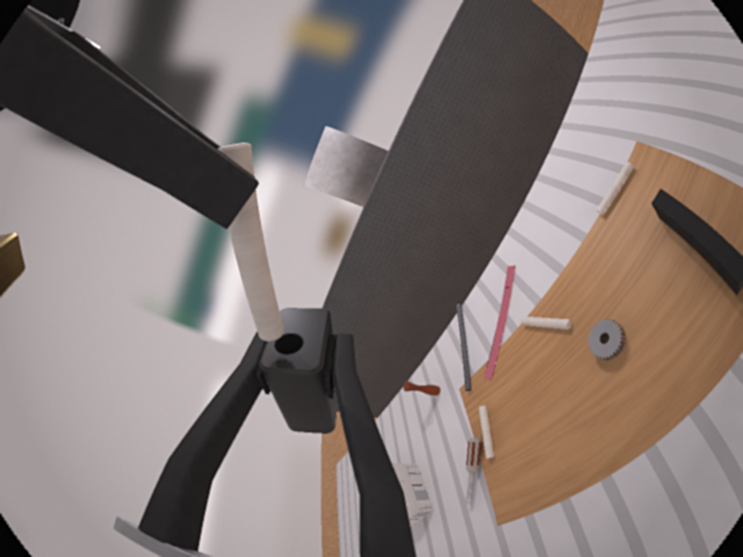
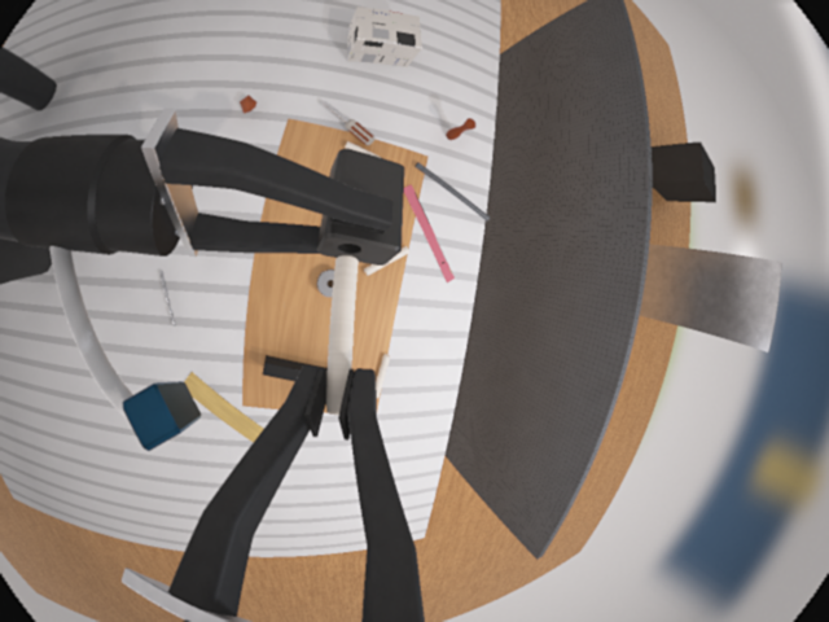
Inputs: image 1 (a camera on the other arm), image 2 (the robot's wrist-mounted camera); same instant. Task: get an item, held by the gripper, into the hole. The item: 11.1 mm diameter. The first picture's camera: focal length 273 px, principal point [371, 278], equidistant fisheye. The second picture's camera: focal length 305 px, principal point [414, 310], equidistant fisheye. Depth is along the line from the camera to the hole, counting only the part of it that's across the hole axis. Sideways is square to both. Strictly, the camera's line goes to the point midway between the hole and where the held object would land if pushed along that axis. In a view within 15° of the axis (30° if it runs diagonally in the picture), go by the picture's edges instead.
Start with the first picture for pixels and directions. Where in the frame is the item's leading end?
[271, 333]
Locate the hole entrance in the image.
[288, 343]
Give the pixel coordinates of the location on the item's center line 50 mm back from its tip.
[243, 218]
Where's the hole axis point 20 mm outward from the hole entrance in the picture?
[279, 307]
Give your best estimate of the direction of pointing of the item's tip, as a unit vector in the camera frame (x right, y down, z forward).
[-0.01, 0.84, 0.54]
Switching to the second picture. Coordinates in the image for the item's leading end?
[347, 258]
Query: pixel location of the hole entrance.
[349, 249]
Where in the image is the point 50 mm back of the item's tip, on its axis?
[339, 362]
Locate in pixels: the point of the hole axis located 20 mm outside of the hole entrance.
[346, 285]
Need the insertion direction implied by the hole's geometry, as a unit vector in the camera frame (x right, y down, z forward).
[0.02, -0.97, 0.23]
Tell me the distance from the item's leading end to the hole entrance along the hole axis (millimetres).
8.1 mm
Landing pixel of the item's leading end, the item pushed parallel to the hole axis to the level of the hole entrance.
[348, 244]
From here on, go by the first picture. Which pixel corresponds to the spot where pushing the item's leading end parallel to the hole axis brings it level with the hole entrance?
[275, 346]
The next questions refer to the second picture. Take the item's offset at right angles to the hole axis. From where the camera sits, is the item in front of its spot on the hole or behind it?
in front
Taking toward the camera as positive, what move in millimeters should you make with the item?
-5.9 mm
